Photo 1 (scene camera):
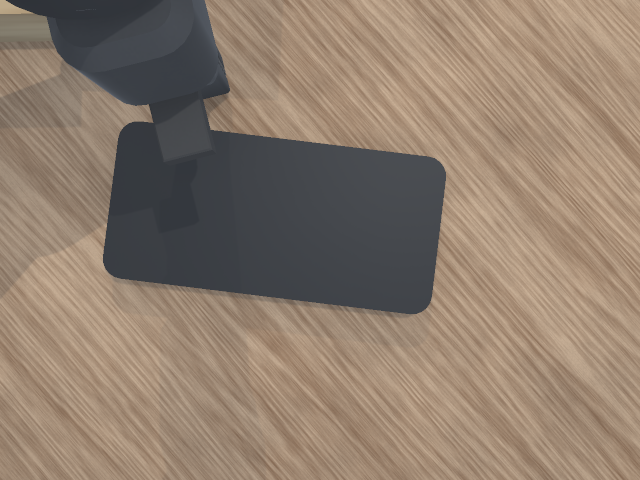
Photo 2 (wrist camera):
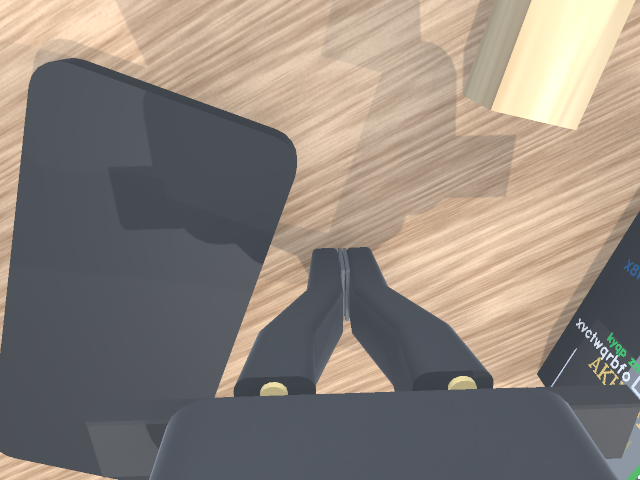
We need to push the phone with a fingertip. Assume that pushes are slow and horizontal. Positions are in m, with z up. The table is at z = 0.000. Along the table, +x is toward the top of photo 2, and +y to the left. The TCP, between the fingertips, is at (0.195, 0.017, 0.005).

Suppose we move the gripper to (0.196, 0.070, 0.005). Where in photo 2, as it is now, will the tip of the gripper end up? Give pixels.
(172, 271)

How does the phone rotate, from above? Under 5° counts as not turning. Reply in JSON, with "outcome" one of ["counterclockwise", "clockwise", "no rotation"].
{"outcome": "counterclockwise"}

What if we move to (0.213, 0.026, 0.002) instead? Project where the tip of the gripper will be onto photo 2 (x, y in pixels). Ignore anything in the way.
(311, 216)

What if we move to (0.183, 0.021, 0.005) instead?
(330, 304)

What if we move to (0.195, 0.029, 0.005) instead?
(304, 272)

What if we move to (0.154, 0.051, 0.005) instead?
(241, 375)
